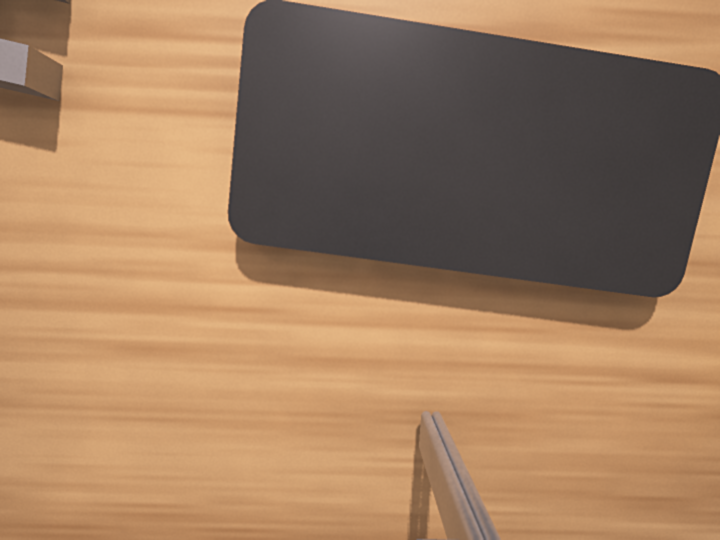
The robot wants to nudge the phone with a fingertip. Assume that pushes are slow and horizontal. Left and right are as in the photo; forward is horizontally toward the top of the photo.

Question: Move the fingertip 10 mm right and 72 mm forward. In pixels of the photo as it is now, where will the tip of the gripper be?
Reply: [468, 212]

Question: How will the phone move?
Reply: It slides along with almost no turn.
